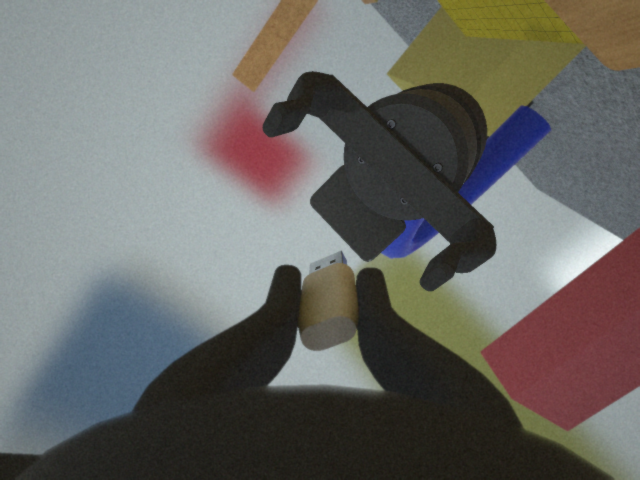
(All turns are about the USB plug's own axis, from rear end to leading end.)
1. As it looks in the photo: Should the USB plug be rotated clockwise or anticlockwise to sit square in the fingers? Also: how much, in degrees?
27 degrees clockwise
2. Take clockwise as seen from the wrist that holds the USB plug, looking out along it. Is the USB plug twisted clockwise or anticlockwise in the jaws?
Anticlockwise
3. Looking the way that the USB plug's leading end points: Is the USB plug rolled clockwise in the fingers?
No
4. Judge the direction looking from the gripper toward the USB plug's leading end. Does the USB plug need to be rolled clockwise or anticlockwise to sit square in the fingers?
Clockwise
